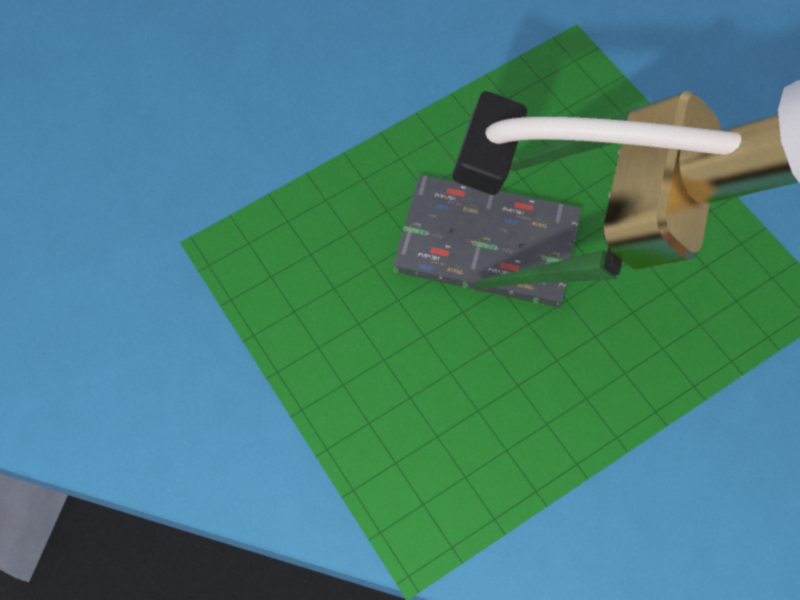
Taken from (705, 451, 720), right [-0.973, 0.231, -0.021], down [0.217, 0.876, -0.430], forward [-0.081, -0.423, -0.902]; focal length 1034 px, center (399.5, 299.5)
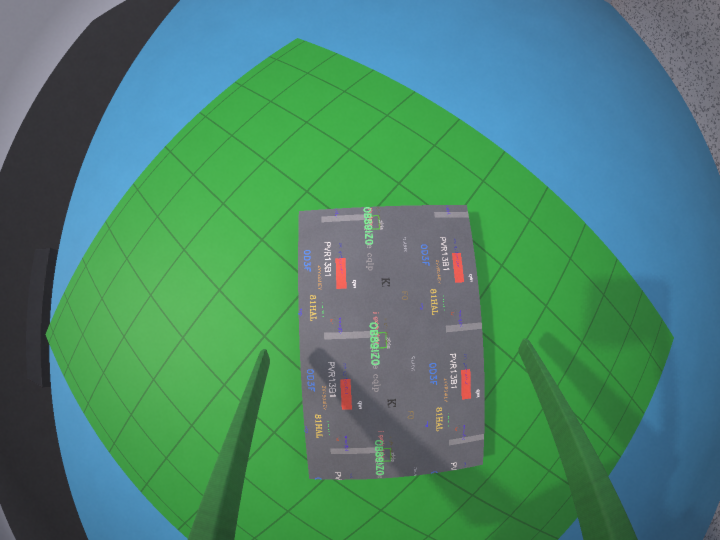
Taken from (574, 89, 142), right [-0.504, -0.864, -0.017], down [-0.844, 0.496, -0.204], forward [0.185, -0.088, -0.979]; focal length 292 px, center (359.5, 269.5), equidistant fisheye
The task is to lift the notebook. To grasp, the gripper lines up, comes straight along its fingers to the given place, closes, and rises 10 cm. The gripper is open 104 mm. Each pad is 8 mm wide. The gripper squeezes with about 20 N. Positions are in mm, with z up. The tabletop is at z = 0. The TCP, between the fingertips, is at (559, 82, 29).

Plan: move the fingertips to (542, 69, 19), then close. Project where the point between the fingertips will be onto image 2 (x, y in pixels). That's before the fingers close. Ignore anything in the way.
(443, 370)

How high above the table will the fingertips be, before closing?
19 mm

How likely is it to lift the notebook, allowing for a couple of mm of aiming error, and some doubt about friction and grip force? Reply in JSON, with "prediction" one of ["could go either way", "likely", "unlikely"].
{"prediction": "unlikely"}
